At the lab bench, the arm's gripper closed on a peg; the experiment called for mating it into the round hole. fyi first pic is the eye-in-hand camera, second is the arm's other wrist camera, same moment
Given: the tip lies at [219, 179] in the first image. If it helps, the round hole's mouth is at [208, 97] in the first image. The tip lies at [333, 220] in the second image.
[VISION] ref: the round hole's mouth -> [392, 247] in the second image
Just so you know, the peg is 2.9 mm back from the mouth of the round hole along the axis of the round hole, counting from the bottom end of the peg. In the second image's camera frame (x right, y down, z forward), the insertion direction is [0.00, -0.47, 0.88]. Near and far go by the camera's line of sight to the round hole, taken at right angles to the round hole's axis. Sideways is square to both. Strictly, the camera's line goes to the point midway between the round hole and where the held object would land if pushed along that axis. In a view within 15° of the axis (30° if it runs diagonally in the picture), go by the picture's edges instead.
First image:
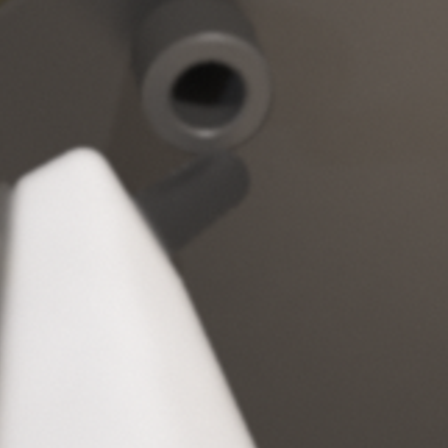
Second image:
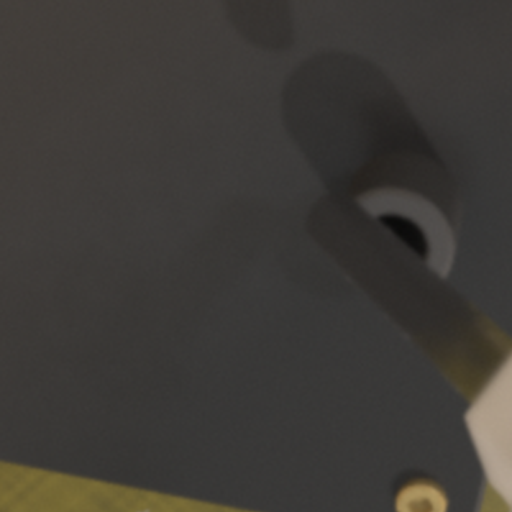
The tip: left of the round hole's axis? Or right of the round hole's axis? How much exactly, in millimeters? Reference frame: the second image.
4.9 mm left
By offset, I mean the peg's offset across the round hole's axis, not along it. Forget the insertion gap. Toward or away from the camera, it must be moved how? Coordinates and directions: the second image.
Away from the camera
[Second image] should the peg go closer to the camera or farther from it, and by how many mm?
farther from the camera, 1.8 mm
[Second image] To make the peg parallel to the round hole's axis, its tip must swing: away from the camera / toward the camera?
toward
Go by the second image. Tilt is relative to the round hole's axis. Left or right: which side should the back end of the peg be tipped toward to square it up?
Left
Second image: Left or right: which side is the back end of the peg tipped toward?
Right
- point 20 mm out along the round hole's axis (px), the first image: [249, 222]
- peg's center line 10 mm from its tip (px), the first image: [183, 204]
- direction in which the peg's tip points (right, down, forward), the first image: [0.39, -0.21, 0.90]
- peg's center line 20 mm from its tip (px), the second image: [424, 307]
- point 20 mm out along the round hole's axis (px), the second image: [355, 363]
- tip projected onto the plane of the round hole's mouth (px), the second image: [339, 206]
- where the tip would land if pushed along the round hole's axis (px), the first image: [214, 162]
